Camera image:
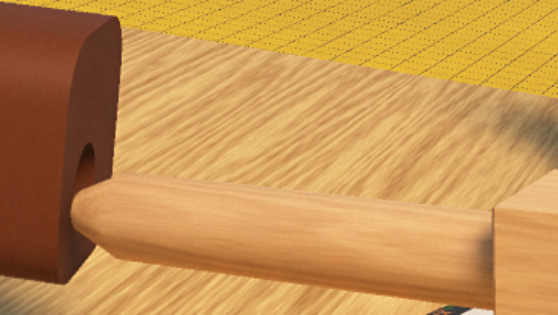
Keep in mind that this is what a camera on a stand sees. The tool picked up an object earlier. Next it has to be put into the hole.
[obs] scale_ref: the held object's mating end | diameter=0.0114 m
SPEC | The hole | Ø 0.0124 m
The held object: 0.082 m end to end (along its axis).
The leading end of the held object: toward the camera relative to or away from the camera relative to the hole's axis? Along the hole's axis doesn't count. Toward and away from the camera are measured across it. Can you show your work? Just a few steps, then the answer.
Tip at (82, 210), hole at (83, 187)
Gap along the axis ≈ 2.0 mm
Pushed straight in, it lands at (67, 208)
Its miss has a component of 12.5 px toward the camera
Scale that way ≈ 1.6 px/mm
Offset = 12.5 / 1.6 = 7.8 mm
=> toward

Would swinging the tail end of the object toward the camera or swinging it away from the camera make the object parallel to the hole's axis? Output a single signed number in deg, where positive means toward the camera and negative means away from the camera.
-22

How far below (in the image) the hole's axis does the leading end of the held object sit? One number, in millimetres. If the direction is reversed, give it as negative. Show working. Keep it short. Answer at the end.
Tip at (82, 210), hole at (83, 187)
Gap along the axis ≈ 2.0 mm
Pushed straight in, it lands at (67, 208)
Its miss has a component of 22.5 px down in the image
Scale that way ≈ 7.53 px/mm
Offset = 22.5 / 7.53 = 3.0 mm
=> 3.0

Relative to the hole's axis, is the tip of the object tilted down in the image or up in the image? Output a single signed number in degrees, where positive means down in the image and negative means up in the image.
1
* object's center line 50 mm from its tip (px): (432, 253)
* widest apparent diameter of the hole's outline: 91 px
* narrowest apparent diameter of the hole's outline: 19 px
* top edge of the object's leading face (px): (85, 189)
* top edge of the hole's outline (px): (90, 142)
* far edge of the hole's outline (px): (92, 189)
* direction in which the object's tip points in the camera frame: [-0.86, -0.05, 0.51]
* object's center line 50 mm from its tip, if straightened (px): (463, 265)
